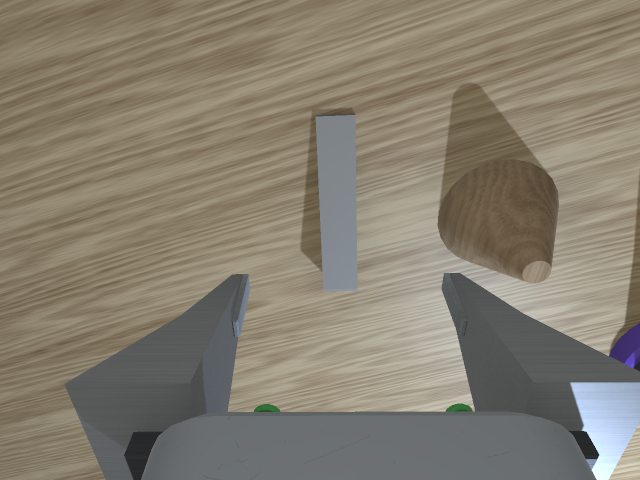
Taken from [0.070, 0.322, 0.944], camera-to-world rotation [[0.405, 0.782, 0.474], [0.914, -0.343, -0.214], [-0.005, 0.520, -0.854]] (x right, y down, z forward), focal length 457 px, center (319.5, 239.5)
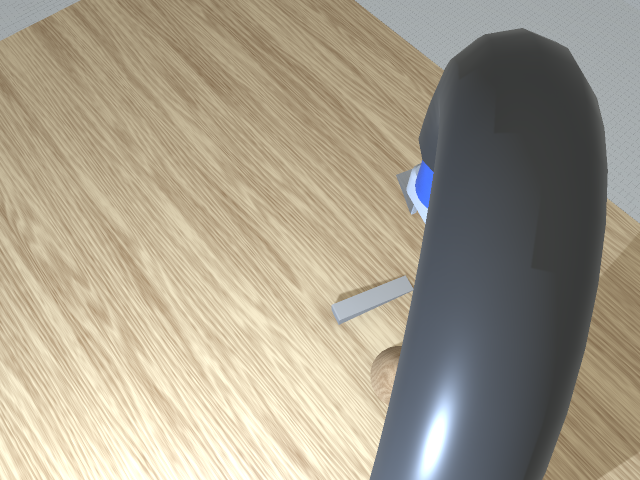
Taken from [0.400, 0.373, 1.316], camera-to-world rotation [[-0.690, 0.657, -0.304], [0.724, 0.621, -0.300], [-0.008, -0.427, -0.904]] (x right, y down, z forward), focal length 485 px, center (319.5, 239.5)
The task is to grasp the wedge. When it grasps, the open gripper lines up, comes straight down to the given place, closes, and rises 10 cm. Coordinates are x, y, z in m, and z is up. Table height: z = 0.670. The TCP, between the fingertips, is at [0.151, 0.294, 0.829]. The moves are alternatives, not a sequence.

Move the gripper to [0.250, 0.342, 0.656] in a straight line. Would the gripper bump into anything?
Yes.

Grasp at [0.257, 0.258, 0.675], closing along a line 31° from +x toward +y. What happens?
It slips out as the fingers close.

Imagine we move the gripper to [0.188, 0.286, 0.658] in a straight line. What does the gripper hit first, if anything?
The table
